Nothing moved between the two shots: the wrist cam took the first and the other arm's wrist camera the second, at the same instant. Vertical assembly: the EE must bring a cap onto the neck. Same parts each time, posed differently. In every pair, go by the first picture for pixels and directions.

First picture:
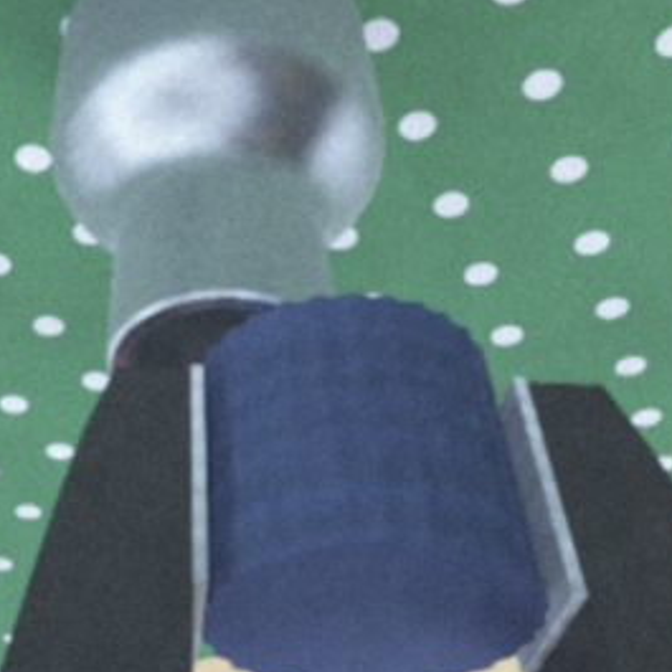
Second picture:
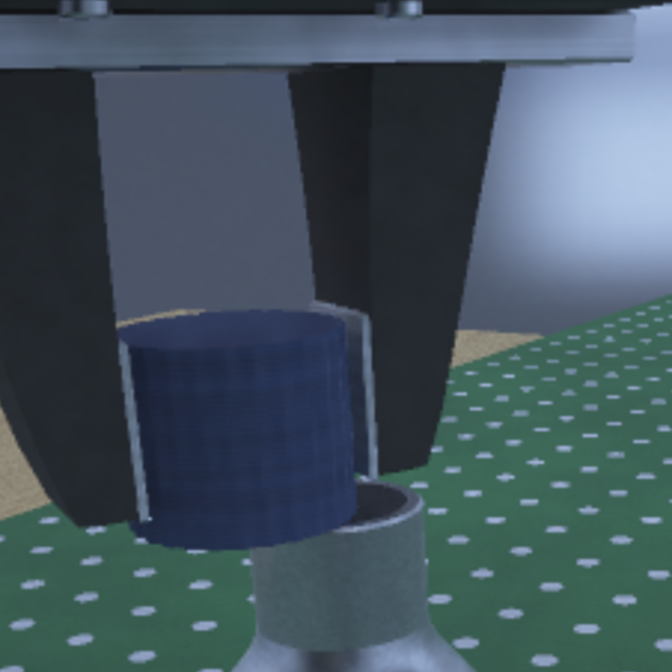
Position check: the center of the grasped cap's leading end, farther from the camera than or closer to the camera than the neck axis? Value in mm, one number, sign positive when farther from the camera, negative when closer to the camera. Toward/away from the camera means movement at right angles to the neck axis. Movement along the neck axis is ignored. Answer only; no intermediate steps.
+3.8
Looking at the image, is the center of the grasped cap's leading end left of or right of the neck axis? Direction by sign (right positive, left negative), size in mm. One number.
+11.4
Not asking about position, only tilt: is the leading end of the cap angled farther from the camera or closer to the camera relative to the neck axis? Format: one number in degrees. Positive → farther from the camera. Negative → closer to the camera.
0.0
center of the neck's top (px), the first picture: [223, 369]

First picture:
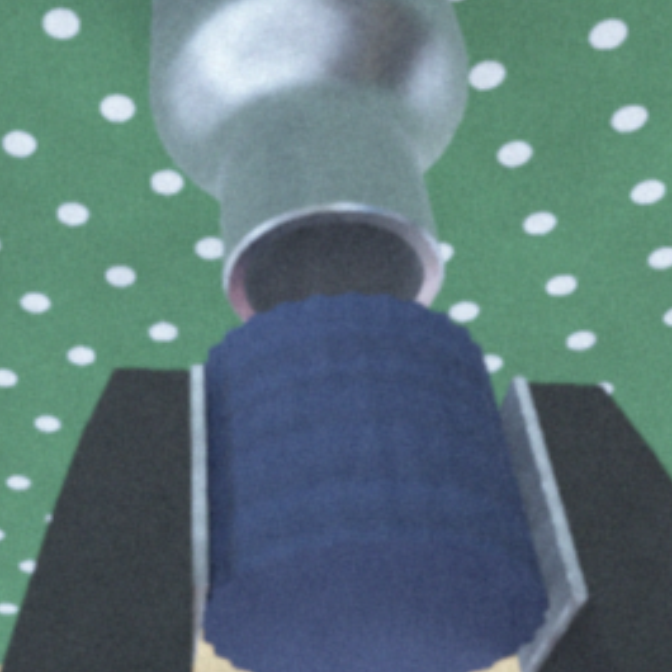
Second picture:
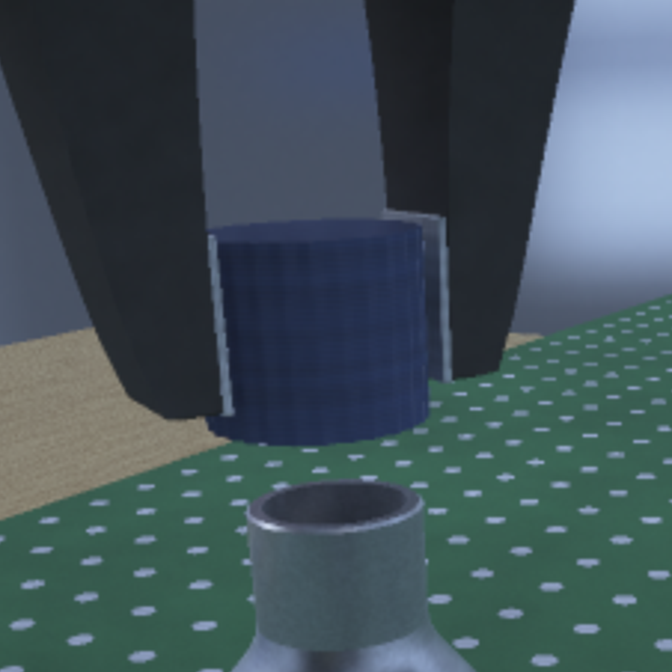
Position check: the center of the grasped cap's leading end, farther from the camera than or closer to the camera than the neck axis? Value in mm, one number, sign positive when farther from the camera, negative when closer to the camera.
+3.1
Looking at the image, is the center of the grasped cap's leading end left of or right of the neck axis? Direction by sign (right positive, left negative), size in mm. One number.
-0.8
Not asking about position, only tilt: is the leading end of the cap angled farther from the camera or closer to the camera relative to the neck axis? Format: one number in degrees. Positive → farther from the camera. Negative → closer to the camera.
+0.3
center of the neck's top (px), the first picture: [333, 283]

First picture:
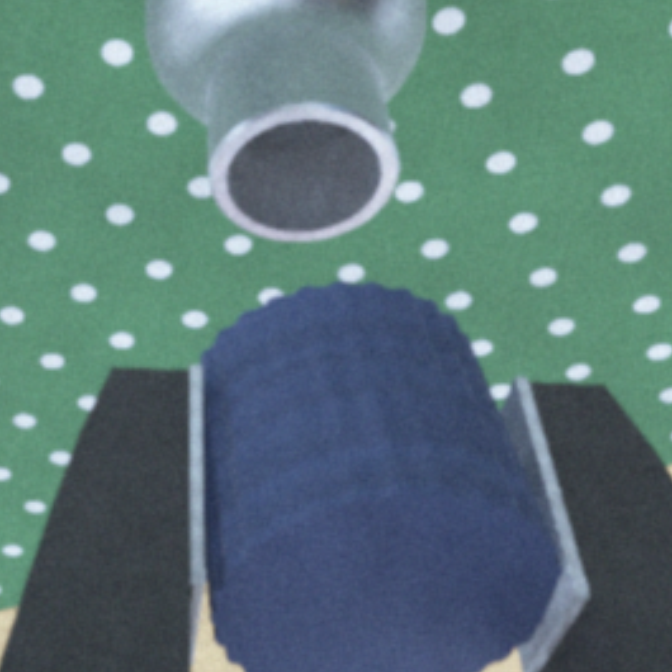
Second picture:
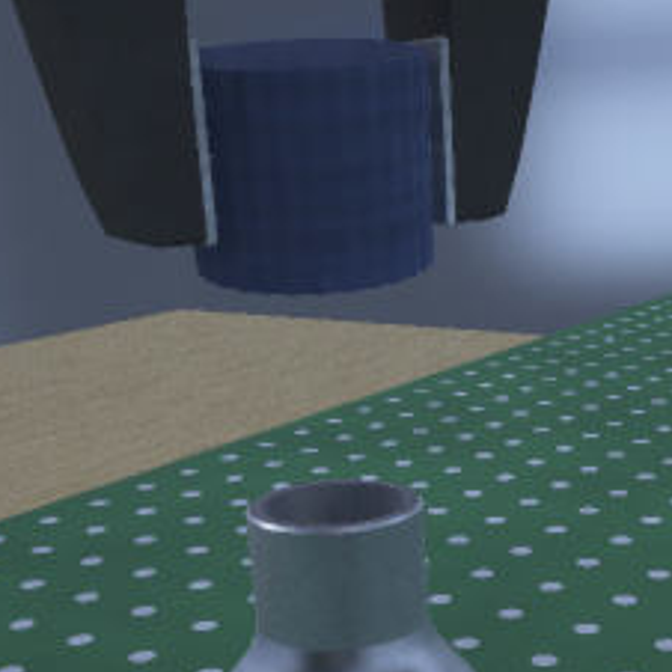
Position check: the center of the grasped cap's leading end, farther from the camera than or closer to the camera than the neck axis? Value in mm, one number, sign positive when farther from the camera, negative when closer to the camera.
0.0
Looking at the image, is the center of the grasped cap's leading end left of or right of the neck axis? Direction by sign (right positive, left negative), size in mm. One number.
+0.2
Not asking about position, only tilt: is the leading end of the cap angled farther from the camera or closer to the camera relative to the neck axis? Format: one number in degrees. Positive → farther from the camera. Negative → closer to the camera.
+6.9
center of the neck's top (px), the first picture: [303, 178]

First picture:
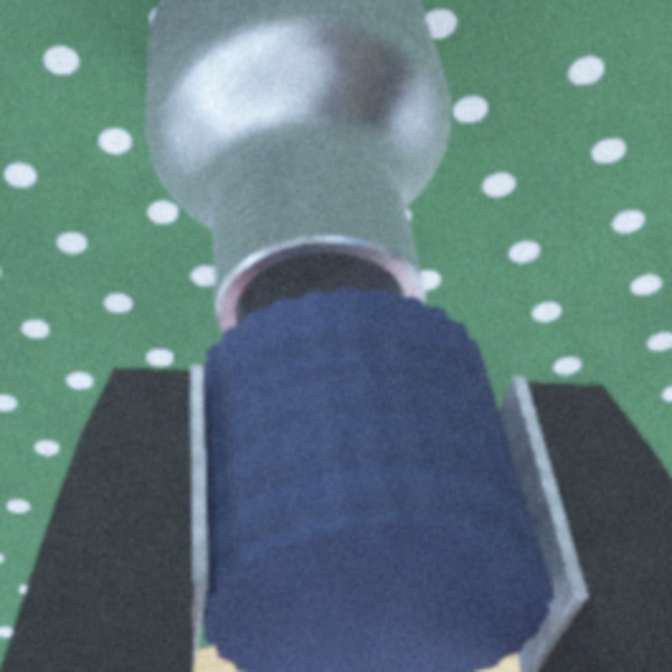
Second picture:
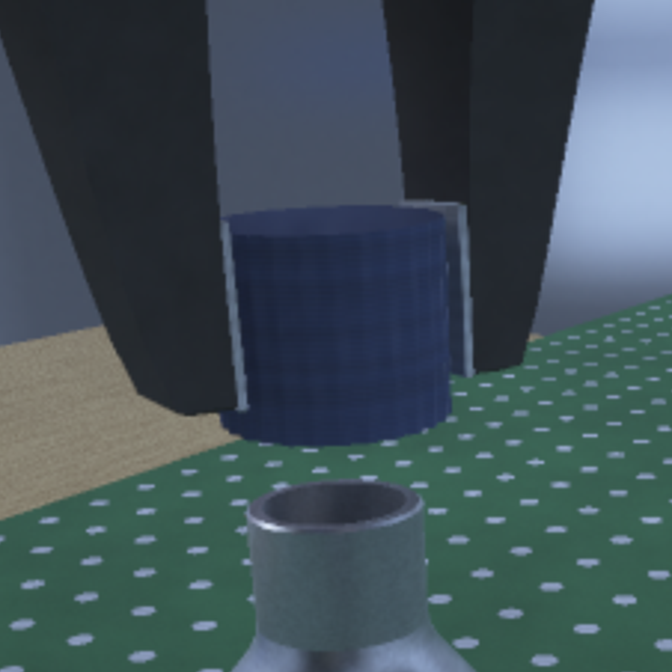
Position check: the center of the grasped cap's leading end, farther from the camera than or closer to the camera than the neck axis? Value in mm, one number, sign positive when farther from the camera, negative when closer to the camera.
-2.9
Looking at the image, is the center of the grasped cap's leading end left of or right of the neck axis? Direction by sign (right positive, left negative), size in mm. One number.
+0.8
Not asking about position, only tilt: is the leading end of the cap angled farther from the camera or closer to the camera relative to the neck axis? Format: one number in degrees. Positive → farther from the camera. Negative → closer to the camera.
+1.7
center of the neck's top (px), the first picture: [320, 311]
